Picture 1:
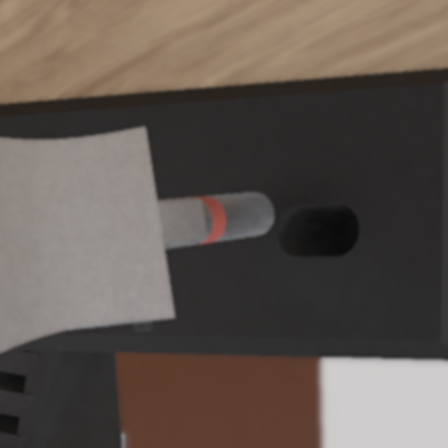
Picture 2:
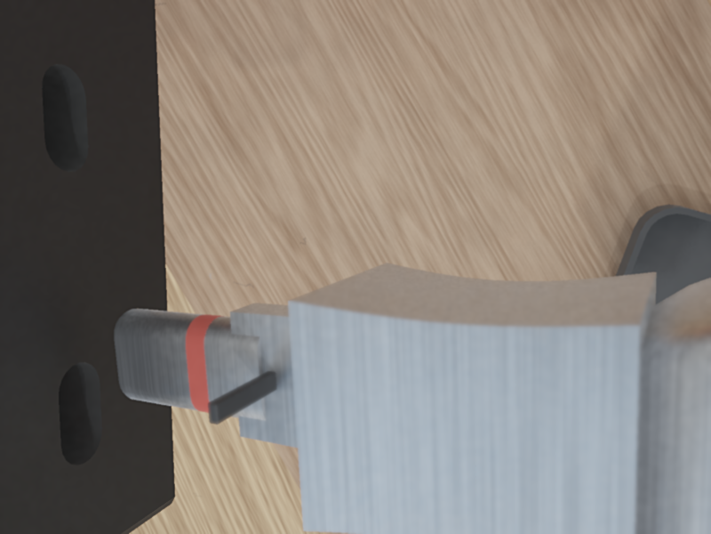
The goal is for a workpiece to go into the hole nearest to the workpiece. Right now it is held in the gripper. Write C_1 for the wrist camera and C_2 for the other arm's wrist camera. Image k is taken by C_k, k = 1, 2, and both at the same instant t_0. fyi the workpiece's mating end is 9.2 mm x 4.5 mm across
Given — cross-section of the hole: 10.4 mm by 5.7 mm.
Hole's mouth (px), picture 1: (317, 230)
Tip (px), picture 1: (239, 216)
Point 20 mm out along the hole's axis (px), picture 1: (204, 215)
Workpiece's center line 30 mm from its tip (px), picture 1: (33, 240)
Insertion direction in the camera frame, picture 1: [0.38, 0.05, 0.92]
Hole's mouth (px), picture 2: (81, 413)
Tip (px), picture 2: (133, 353)
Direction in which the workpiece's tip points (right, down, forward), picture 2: [-0.89, -0.03, 0.46]
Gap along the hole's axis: 6 mm
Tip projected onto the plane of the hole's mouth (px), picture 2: (87, 351)
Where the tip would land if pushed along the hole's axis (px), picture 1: (269, 220)

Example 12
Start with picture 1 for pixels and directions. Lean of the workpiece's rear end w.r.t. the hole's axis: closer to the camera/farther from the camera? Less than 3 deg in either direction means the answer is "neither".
neither

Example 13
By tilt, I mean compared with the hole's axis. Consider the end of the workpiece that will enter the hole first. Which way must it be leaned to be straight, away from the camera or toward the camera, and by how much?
Toward the camera, 2°

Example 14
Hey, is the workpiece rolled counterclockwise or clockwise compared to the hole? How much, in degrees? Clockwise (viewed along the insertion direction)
Counterclockwise, 6 deg

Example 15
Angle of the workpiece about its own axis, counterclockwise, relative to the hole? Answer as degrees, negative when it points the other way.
6

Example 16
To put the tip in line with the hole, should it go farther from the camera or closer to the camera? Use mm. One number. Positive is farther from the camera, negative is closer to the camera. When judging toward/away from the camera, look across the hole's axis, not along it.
-6

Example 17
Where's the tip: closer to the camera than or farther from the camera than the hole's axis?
Farther

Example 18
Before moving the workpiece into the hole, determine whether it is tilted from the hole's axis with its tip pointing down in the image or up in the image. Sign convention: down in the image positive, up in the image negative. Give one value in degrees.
-8

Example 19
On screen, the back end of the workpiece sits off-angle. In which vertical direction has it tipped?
Down

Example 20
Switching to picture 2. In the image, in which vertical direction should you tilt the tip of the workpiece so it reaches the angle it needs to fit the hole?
Down

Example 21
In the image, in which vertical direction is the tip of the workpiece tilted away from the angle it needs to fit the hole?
Up
